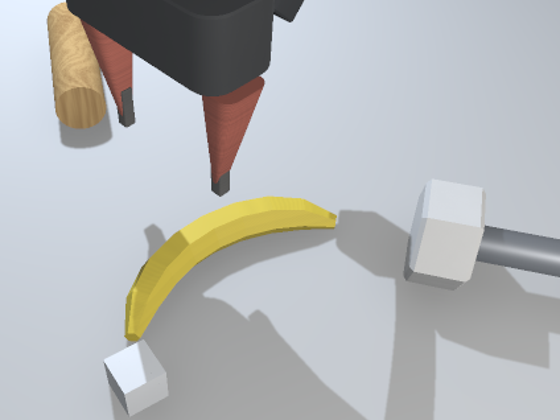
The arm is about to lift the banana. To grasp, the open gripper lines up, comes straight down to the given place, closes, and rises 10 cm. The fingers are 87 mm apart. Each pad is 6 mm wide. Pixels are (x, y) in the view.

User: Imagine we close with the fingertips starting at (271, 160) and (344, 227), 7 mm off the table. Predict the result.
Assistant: It slips out of the fingers as they lift.
